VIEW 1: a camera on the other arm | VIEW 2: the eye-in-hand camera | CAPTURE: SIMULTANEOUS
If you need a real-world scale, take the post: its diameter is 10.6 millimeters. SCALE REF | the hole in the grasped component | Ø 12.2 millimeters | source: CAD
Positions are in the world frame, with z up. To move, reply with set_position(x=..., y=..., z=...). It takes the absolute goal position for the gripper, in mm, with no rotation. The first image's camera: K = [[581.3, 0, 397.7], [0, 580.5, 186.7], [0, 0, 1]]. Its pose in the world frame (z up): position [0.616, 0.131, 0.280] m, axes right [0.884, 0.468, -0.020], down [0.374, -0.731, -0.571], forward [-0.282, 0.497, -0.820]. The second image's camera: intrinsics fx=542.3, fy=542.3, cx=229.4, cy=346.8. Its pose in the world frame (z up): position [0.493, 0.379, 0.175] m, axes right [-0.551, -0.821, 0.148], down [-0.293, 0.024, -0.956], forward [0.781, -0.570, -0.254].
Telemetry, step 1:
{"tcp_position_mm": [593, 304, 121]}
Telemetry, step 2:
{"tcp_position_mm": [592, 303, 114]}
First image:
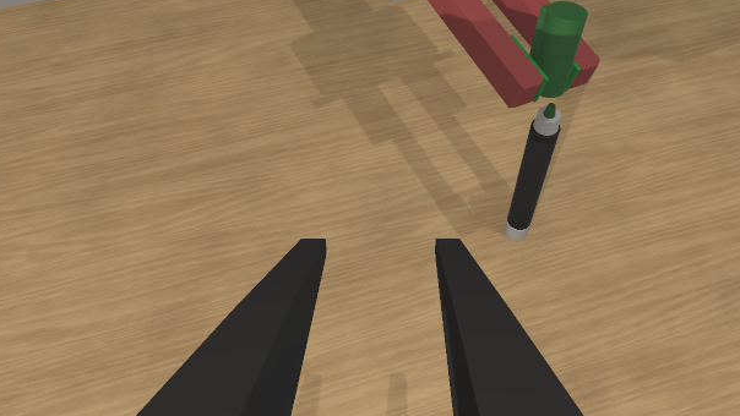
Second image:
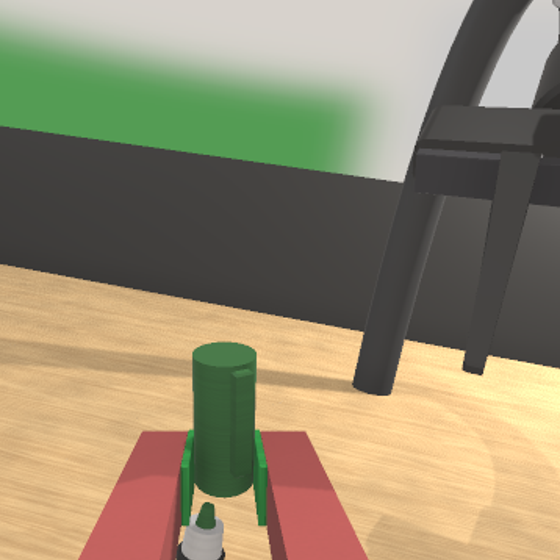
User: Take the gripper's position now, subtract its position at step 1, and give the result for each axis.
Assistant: [-1, -1, -7]

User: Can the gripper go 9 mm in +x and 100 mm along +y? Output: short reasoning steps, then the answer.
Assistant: Now at [592, 303, 114]
Move by [9, 100, 0]
x: 592 + 9 = 601
y: 303 + 100 = 403
z: 114 + 0 = 114
Answer: set_position(x=601, y=403, z=114)
